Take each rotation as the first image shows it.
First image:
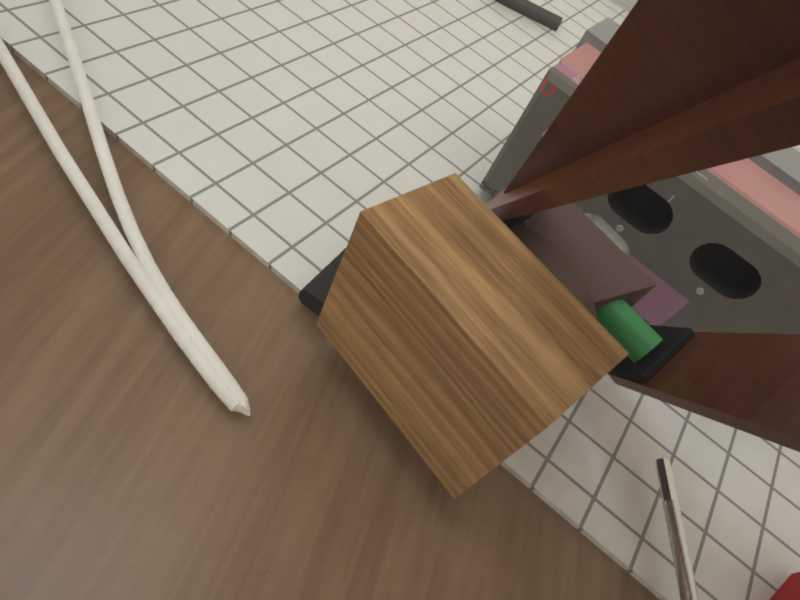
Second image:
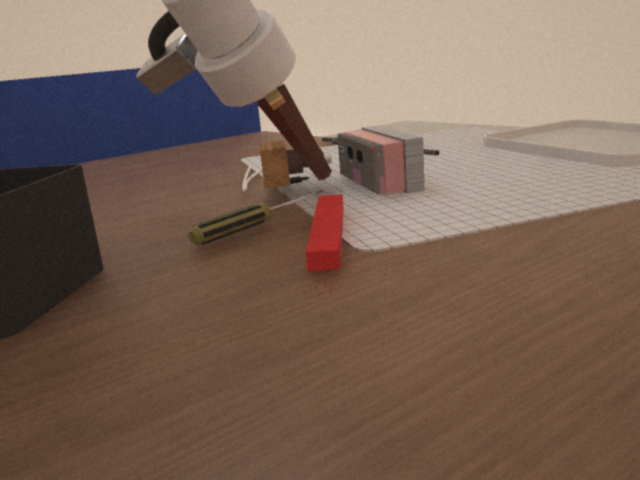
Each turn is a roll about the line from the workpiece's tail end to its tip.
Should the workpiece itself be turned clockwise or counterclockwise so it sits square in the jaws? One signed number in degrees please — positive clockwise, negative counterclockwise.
+20
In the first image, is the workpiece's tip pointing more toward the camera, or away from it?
Away
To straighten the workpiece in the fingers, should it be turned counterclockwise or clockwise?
Clockwise
